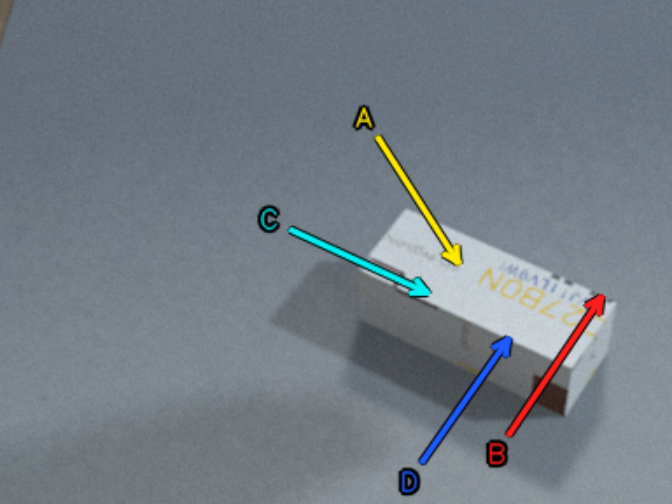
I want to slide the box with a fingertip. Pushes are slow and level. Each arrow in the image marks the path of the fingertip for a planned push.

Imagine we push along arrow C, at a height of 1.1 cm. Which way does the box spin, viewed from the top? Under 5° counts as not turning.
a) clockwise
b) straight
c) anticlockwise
b
